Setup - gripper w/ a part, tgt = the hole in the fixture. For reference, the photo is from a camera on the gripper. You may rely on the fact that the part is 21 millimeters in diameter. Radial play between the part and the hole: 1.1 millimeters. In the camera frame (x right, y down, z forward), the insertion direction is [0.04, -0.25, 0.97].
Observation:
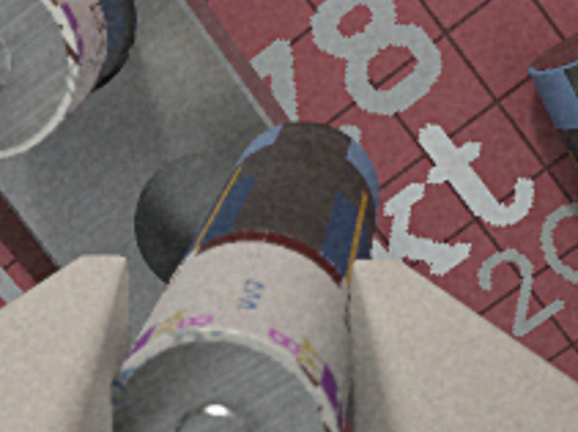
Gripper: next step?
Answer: Swing the part's rear end 8.4° to the right and 5.0° toward the top of the picture, pivoting on its tip. Shift the part 13.9 mm to the left and 7.4 mm toward the bottom of the picture. Then slide it straight in.
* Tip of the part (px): (305, 192)
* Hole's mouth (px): (210, 225)
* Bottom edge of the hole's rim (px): (210, 298)
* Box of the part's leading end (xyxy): [232, 120, 379, 260]
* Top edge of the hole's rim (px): (210, 150)
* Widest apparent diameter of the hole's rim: 152 px
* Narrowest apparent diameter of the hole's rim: 146 px
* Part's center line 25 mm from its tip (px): (283, 254)
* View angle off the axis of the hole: 15.0°
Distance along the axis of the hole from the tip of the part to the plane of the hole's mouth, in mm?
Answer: Can't tell exactly from nearly end-on: roughly 0 to 19 mm. A side view would help.
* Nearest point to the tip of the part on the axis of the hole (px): (207, 241)
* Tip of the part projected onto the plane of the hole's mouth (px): (303, 178)
